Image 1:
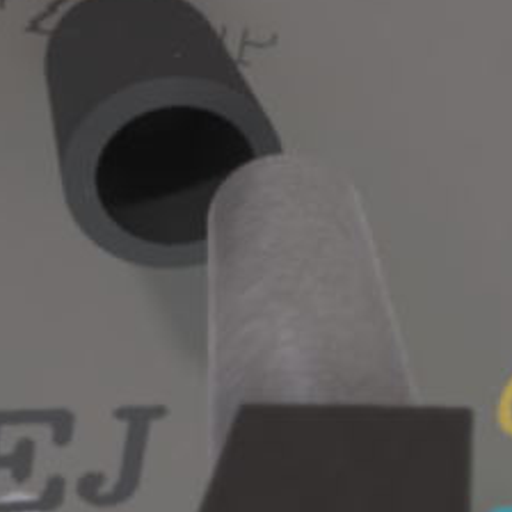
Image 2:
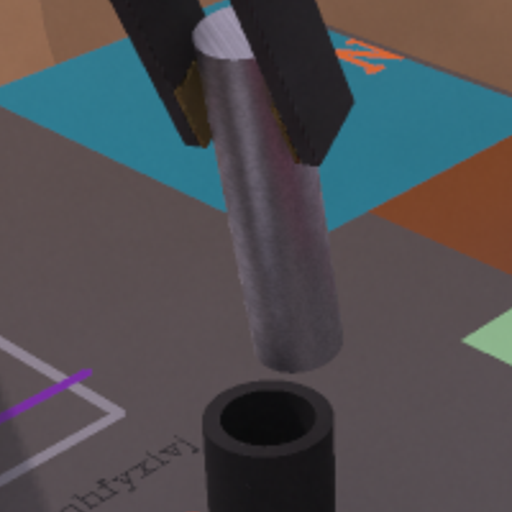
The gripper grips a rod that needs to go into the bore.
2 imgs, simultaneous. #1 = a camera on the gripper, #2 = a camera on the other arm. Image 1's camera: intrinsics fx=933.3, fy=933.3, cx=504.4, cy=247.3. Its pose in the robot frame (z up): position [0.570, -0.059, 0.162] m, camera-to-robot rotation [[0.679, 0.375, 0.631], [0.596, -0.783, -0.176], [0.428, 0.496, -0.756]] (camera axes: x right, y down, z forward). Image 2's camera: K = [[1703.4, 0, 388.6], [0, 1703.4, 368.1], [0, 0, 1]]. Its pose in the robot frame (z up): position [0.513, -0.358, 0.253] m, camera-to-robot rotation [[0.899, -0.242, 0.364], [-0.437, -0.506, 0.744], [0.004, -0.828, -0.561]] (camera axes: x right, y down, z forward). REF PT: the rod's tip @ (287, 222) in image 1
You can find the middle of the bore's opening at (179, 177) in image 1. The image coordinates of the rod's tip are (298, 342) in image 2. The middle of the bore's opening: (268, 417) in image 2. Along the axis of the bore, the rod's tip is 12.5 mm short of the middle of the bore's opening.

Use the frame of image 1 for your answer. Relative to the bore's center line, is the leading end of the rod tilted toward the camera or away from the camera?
Away

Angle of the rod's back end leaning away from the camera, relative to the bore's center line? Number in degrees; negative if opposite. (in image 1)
-4

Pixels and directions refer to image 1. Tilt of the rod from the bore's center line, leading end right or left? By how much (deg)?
Right, 9 degrees

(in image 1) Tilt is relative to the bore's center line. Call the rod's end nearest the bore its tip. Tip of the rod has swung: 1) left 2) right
2

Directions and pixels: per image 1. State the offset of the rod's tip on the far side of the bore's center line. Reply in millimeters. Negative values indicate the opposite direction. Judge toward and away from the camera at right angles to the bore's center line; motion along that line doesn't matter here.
4.4

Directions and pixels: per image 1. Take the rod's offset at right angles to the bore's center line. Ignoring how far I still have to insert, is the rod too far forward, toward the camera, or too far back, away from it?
It's too far back.
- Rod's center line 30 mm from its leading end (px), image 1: (310, 376)
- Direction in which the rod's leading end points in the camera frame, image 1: [-0.26, -0.50, 0.82]
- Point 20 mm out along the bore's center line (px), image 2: (264, 334)
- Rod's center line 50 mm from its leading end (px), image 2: (263, 138)
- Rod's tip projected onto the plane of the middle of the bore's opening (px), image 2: (300, 393)
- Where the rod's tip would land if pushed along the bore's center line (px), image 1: (263, 177)
